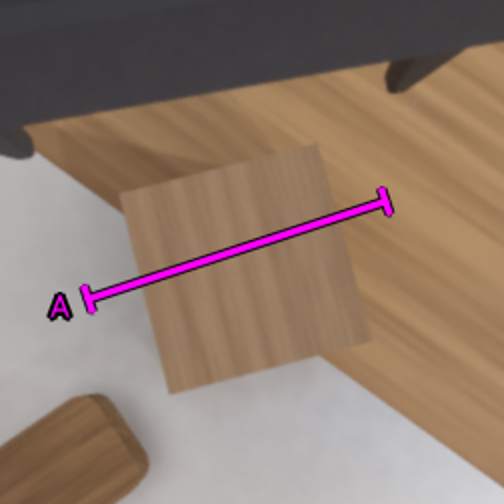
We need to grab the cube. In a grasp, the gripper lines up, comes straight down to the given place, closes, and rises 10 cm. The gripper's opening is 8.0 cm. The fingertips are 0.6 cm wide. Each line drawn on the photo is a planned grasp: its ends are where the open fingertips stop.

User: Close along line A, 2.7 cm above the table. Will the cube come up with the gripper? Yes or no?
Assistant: Yes
